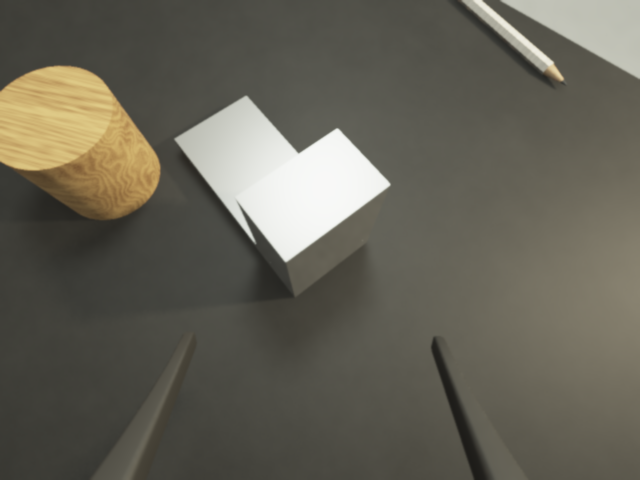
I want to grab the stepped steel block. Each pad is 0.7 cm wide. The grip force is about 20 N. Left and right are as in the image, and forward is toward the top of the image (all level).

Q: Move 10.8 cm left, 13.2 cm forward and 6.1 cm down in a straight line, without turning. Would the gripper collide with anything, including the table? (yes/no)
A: yes
